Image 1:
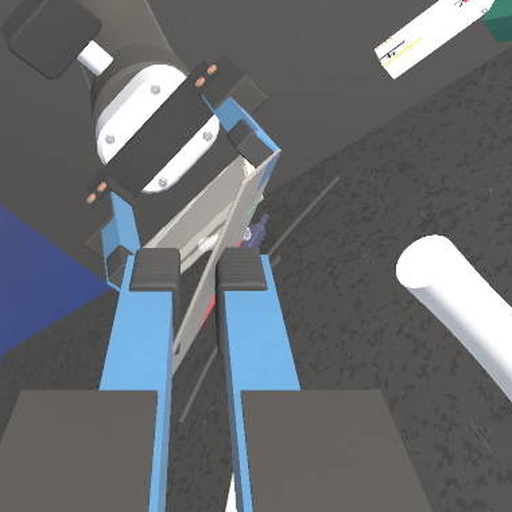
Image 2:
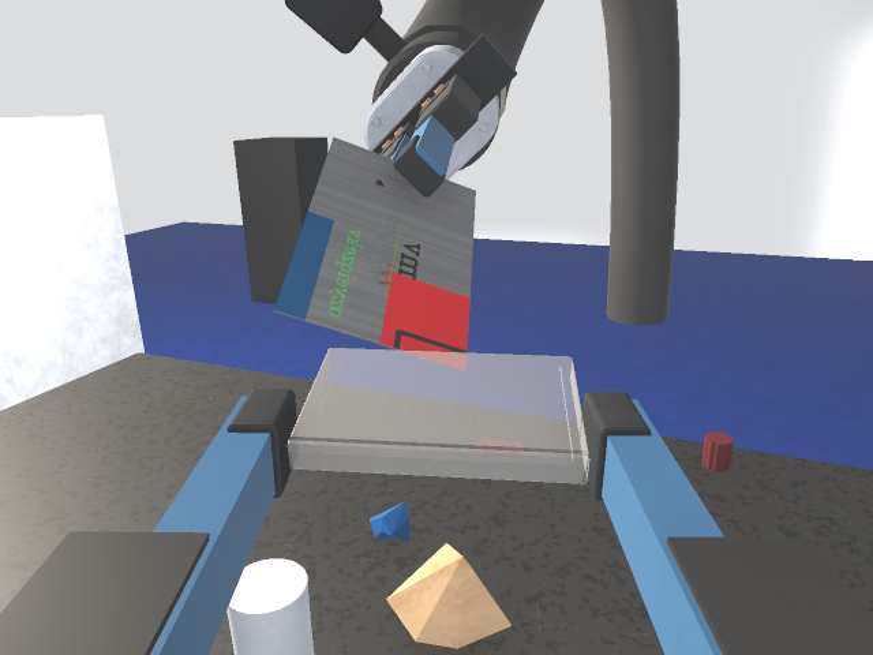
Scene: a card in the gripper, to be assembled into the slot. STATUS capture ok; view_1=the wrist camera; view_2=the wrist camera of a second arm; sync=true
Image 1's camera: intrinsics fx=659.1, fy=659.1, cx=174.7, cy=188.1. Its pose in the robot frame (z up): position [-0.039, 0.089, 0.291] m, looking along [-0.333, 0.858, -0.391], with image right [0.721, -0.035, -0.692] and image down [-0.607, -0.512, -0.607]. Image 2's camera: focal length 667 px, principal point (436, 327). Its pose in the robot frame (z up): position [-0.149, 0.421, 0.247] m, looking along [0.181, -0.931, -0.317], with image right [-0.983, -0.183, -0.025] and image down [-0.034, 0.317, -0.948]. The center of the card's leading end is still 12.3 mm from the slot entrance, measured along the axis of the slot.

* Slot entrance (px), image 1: (193, 250)
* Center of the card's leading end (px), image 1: (245, 228)
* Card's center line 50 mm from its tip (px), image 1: (219, 266)
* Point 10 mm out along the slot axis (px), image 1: (193, 264)
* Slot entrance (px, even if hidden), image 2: (448, 362)
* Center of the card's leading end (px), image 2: (372, 341)
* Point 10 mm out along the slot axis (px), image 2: (451, 342)
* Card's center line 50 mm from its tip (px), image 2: (394, 227)
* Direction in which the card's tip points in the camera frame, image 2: [-0.07, 0.72, -0.69]
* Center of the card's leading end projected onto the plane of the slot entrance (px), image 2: (364, 366)
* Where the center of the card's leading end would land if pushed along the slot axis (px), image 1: (243, 213)

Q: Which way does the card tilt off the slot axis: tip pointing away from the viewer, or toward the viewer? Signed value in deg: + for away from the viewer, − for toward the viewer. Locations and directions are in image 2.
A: 16

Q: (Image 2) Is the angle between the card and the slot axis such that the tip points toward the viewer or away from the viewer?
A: Away

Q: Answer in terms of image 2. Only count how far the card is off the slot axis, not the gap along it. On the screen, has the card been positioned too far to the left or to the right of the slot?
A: It has been positioned too far to the left.

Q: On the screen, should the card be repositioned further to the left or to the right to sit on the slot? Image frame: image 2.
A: It should be repositioned further to the right.

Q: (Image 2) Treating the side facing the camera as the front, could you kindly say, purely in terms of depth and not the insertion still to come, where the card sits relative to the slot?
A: Behind it

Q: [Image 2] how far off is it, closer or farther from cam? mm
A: farther, 7 mm

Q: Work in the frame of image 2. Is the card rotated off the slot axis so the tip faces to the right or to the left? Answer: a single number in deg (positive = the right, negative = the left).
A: 4

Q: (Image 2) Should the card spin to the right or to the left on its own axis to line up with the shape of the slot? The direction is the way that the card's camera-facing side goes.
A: Left

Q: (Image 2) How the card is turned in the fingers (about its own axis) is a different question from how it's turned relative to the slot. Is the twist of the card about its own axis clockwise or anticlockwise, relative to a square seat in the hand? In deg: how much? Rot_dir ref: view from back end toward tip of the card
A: Clockwise, 23°
